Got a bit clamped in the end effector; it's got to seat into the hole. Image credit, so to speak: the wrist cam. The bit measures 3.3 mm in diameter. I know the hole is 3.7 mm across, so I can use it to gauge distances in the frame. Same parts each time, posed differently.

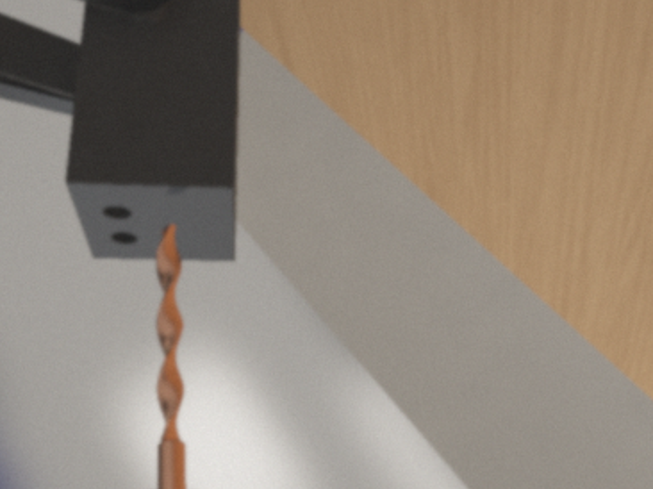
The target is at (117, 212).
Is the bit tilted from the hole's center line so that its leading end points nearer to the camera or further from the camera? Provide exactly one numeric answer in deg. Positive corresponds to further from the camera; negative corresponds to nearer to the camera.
3.4
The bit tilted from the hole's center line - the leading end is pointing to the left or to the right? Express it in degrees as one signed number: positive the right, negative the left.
-3.3

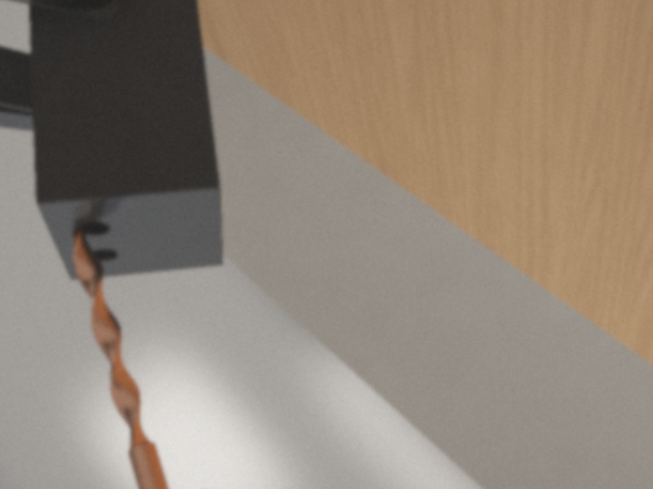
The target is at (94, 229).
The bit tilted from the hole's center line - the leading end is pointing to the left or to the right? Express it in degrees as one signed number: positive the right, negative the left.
-11.4

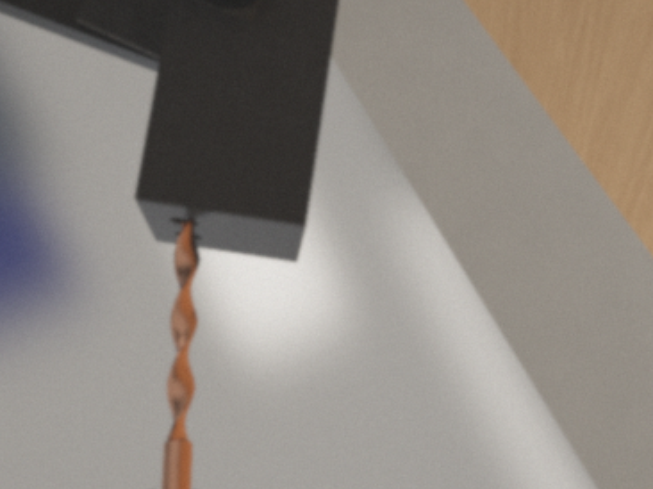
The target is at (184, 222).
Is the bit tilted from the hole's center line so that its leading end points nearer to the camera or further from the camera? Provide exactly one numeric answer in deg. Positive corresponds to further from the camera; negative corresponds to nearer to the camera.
14.2
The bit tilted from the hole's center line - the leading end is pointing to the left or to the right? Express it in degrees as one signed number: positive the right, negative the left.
-6.1

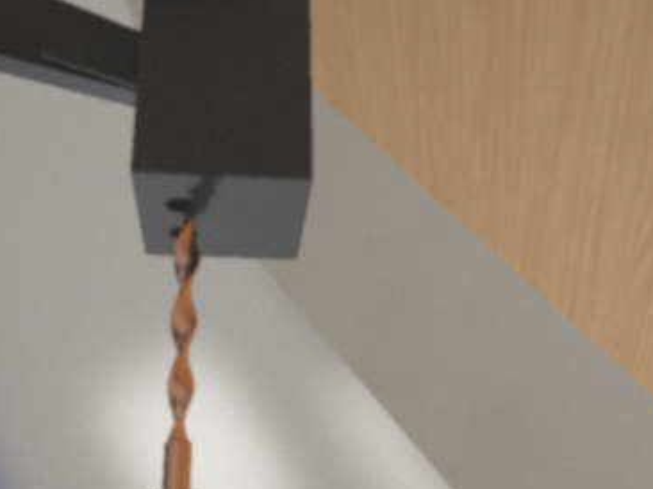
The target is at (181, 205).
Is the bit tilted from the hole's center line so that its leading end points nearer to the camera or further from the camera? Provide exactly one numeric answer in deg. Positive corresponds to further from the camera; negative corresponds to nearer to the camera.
0.0
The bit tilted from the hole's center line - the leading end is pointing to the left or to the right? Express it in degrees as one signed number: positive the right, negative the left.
0.0

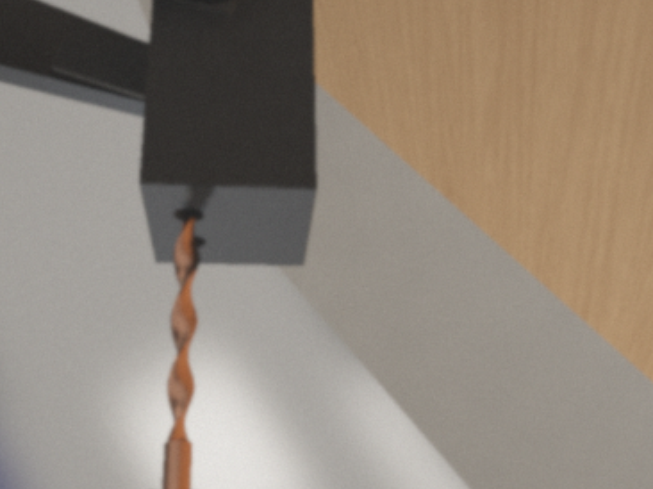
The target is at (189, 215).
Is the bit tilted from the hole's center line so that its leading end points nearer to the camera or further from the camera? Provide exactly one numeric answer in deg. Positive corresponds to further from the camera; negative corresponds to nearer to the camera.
0.0
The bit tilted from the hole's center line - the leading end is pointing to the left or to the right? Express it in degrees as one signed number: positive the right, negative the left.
0.0

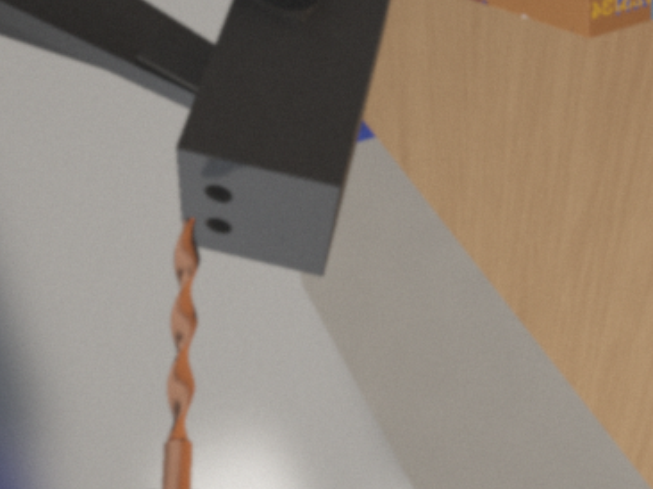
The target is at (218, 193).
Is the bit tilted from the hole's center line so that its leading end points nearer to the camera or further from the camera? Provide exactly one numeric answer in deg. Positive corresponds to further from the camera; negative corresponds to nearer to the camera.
-3.2
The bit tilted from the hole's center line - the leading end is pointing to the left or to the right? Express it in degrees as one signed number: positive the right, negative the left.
-14.7

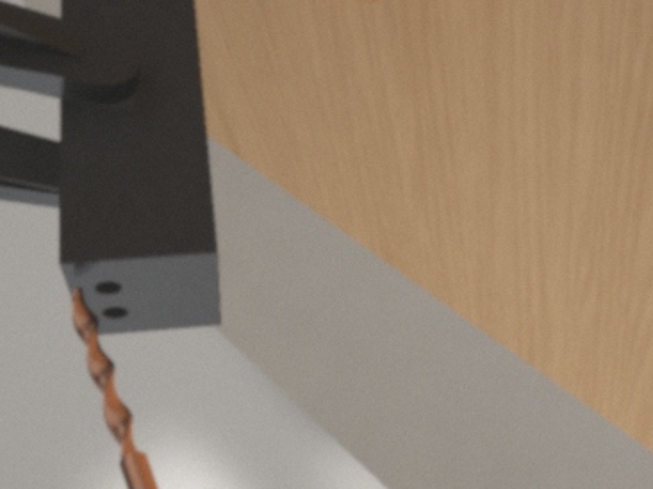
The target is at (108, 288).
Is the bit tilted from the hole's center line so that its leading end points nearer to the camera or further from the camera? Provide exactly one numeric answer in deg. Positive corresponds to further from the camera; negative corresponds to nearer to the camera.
16.9
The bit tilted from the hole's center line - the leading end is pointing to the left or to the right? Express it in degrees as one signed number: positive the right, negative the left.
-13.0

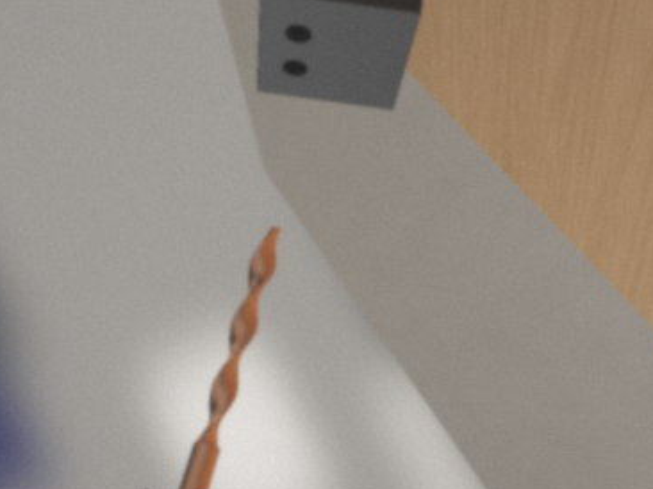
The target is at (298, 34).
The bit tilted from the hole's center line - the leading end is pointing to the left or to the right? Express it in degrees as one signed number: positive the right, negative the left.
8.7
